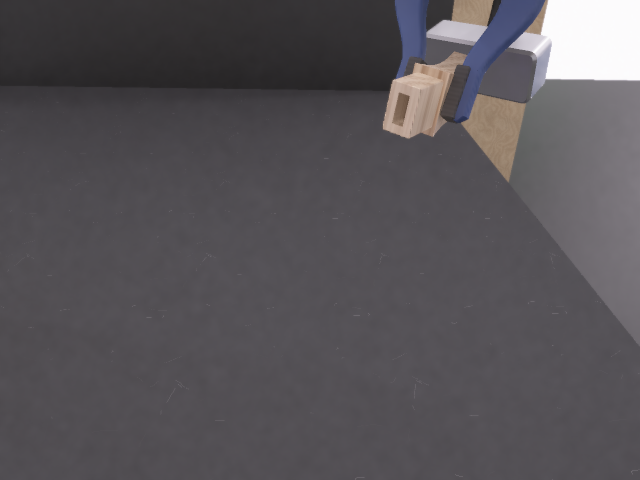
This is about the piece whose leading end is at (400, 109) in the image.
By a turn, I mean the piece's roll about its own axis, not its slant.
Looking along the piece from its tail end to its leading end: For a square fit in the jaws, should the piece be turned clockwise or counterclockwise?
Clockwise
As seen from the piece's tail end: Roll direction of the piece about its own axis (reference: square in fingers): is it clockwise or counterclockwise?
Counterclockwise
